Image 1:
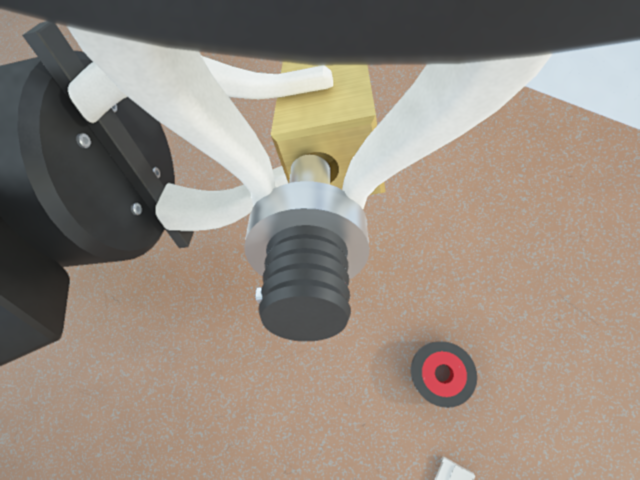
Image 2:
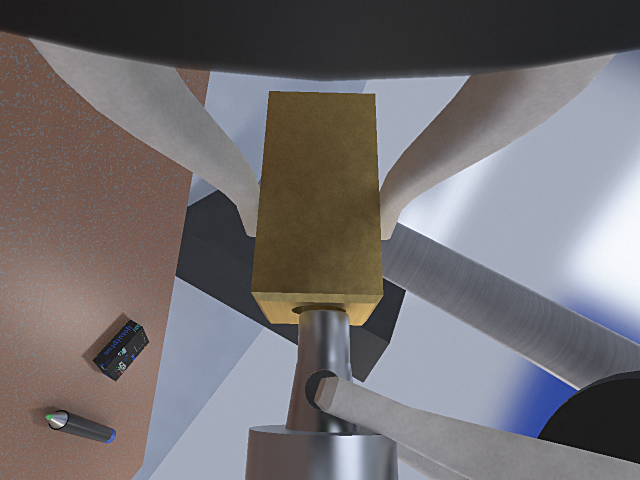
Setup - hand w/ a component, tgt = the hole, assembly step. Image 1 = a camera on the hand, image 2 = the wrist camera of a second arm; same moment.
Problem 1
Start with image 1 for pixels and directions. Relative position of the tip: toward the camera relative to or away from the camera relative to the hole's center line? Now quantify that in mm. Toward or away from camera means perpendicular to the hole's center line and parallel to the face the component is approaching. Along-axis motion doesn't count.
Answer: 0.8 mm toward
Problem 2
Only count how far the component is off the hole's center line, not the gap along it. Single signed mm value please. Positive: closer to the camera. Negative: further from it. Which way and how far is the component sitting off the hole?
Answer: 0.8
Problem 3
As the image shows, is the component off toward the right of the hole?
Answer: No
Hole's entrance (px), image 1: (317, 169)
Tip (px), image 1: (310, 170)
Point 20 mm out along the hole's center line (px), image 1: (317, 212)
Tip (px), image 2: (324, 314)
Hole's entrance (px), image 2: (318, 311)
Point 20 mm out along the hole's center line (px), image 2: (316, 397)
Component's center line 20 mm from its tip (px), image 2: (322, 403)
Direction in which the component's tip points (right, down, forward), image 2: [0.02, -0.93, 0.38]
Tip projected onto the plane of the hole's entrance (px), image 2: (324, 309)
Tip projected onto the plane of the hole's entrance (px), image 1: (310, 167)
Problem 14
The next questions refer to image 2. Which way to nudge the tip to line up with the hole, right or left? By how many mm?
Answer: 1.4 mm left
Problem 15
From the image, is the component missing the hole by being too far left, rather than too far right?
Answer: No
